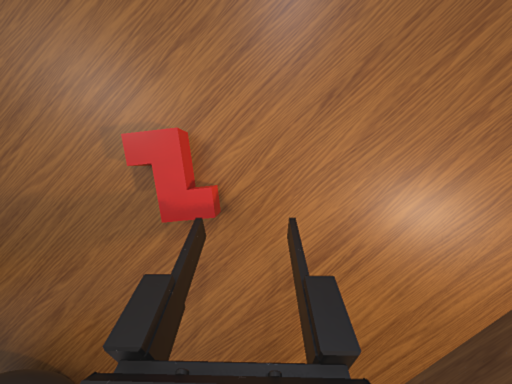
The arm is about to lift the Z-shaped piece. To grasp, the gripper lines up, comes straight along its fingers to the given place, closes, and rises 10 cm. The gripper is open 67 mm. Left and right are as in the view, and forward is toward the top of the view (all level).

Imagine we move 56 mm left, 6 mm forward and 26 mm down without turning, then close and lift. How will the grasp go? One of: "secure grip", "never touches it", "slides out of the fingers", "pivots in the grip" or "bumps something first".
secure grip

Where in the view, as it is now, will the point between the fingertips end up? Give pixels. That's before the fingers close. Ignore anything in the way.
(189, 210)

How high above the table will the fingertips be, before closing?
21 mm
